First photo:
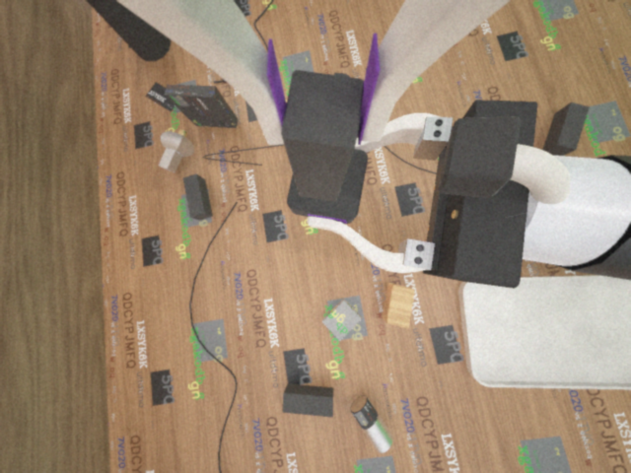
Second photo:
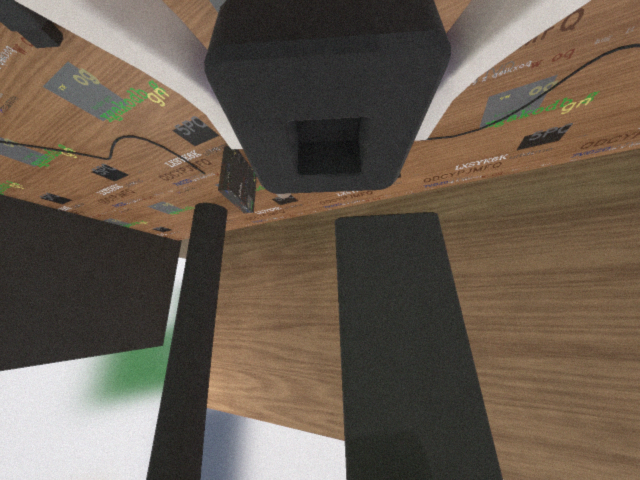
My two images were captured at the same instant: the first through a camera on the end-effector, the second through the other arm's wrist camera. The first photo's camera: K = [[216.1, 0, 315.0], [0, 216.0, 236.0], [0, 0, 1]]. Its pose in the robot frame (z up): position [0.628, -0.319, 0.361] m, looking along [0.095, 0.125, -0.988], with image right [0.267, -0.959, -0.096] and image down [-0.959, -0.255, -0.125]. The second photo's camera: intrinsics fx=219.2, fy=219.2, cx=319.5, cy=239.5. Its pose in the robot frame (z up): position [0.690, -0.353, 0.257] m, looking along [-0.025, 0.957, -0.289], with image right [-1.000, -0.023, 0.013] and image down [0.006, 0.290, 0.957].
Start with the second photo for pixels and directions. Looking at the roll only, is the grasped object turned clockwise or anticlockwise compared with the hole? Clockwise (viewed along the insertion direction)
anticlockwise
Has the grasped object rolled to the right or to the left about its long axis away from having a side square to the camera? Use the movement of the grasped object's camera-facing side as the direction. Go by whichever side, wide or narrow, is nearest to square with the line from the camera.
right
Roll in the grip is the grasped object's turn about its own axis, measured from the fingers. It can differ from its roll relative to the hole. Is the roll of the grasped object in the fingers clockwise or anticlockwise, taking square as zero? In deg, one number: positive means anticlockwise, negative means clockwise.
-10
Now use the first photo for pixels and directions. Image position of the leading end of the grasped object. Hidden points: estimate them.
(320, 180)
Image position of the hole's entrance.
(324, 178)
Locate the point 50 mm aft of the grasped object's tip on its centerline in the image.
(322, 130)
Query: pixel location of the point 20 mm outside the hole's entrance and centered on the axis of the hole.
(325, 166)
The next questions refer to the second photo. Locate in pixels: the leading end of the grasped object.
(378, 233)
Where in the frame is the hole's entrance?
(329, 152)
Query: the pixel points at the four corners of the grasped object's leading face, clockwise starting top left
(337, 217), (435, 211), (408, 245), (338, 248)
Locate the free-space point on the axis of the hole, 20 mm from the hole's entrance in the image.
(331, 208)
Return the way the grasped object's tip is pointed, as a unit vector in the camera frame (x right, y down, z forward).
[-0.02, -0.93, 0.37]
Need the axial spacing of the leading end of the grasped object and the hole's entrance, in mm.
28 mm
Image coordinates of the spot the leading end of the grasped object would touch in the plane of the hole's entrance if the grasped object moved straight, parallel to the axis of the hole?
(368, 151)
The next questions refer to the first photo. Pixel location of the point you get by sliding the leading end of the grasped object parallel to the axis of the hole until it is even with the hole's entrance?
(320, 194)
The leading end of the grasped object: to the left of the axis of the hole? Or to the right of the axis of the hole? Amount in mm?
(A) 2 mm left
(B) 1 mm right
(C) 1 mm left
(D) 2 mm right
A
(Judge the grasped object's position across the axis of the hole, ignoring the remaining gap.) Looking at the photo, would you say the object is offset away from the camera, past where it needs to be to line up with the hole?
No
